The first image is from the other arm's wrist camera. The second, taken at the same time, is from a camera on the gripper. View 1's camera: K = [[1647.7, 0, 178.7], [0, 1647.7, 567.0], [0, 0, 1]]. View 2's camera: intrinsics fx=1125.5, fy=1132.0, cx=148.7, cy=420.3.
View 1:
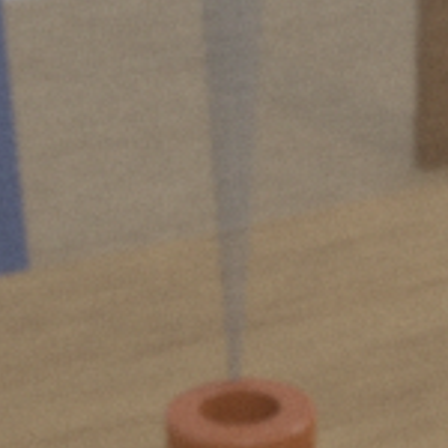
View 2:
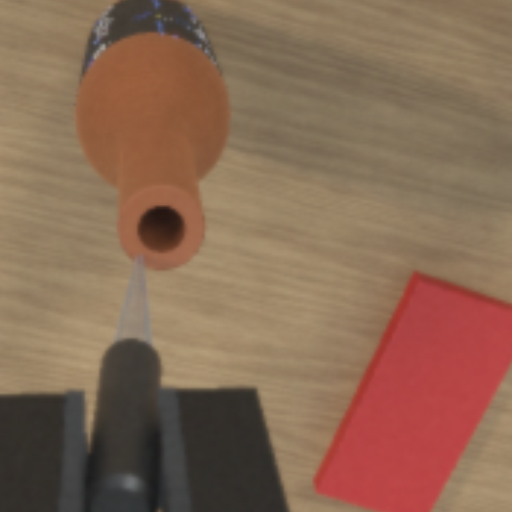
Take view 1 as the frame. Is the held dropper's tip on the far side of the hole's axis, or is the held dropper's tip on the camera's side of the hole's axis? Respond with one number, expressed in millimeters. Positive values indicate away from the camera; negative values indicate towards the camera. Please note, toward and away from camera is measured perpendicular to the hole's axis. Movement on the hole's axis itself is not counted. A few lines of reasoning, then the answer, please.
View 1: leading end at (234, 380), hole at (239, 407)
View 2: leading end at (139, 257), hole at (161, 229)
Let g be the gap along the axis, d the offset away from view 1's camera, and s the offset to the right in view 1
s ≈ -0.4 mm
In view 1 it looks 2.8 mm out along the axis: 0.9 g + 0.43 d = 2.8
In view 2 it looks -4.1 mm across the axis (right is positive): -0.71 d - 0.71 s = -4.1
Solving: g = 0.2 mm, d = 6.2 mm
Final answer: +6.2
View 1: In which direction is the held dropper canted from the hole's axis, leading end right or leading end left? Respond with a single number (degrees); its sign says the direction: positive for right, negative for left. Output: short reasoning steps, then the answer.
Leading end at (234, 380)
30 mm back along its center line: (233, 78)
If it were straight, that would be at (222, 80)
The difference has a component of 10.6 px right
At about 10.91 px/mm, that's 10.6 / 10.91 = 1.0 mm
Its rear end leans asin(1.0 / 30) = 2° that way, so its leading end points left
Final answer: -2
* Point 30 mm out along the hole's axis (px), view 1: (228, 99)
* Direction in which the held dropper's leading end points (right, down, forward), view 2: [0.02, -0.45, 0.89]
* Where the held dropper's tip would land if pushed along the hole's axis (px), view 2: (139, 257)
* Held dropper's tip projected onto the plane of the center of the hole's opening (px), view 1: (234, 382)
